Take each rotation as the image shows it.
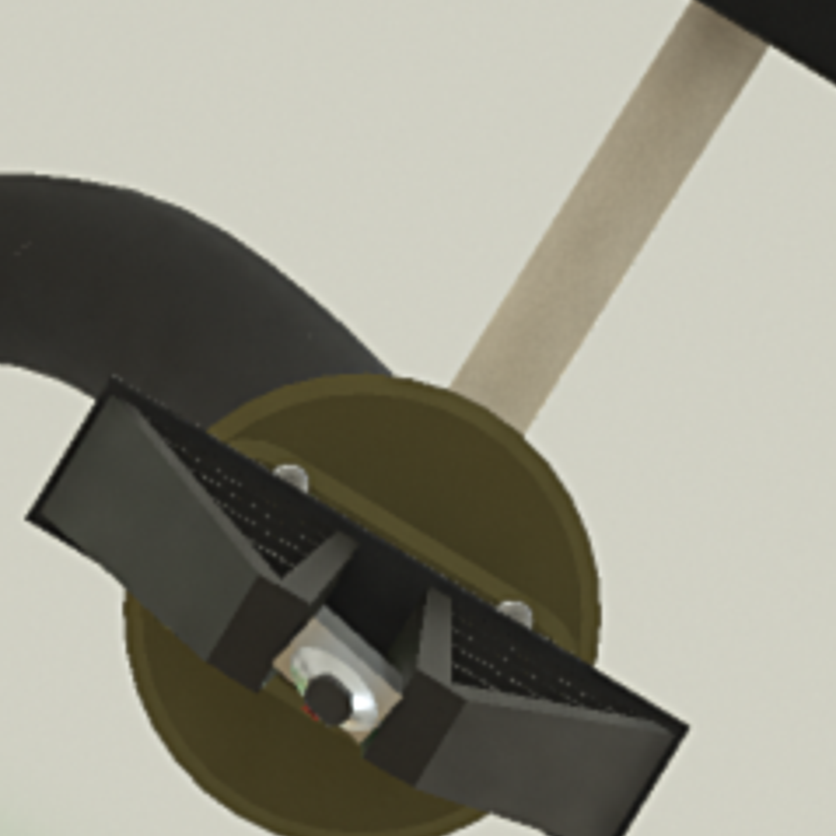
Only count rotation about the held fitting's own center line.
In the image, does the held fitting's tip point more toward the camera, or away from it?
toward
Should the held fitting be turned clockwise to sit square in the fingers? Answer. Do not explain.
no
